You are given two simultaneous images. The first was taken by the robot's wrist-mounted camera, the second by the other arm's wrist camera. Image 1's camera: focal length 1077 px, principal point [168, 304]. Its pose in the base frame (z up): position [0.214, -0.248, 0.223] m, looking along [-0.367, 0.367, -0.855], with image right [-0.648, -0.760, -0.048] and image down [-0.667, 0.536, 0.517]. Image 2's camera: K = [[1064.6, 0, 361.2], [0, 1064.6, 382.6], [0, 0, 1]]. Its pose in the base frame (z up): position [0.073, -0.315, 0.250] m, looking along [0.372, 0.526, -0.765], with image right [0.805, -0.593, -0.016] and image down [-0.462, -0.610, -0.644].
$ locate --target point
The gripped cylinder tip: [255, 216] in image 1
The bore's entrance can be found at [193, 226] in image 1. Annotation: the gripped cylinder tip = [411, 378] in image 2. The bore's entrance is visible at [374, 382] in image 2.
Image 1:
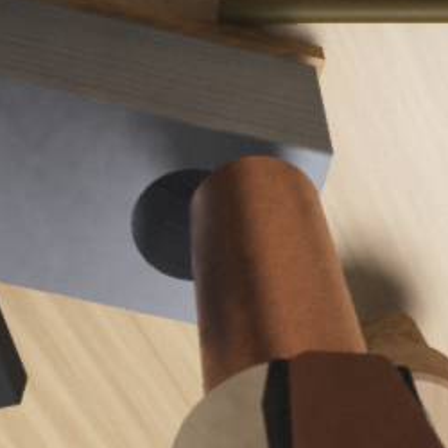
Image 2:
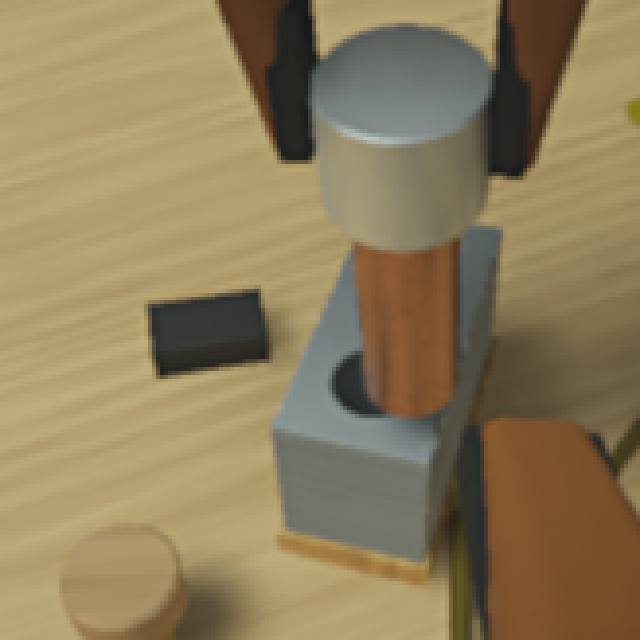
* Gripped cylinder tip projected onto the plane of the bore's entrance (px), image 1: [253, 180]
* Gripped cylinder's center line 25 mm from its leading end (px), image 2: [408, 296]
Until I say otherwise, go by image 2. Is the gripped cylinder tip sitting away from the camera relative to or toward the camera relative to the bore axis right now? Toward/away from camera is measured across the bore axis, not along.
Toward
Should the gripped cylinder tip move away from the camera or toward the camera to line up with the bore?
Away
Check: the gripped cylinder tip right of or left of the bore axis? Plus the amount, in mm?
7.5 mm right
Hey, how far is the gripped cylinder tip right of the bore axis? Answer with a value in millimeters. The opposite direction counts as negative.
7.5
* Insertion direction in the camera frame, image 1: [0.05, -0.52, 0.85]
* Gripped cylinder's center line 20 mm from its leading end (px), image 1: [270, 295]
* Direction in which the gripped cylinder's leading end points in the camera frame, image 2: [0.06, 0.59, 0.81]
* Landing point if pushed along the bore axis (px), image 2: [410, 416]
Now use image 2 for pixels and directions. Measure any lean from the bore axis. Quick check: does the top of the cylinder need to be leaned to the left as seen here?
No.
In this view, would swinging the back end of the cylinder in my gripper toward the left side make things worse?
Yes
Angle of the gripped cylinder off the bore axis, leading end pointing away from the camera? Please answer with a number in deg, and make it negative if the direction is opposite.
4
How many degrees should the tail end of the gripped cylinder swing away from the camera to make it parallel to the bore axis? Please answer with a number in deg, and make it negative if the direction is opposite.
4
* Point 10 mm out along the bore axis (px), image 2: [374, 350]
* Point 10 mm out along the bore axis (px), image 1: [191, 258]
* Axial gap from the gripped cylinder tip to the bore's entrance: 12.0 mm
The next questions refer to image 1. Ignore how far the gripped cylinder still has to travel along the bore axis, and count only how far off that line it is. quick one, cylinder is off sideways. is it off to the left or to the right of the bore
to the right
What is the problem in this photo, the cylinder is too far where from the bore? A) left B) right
B
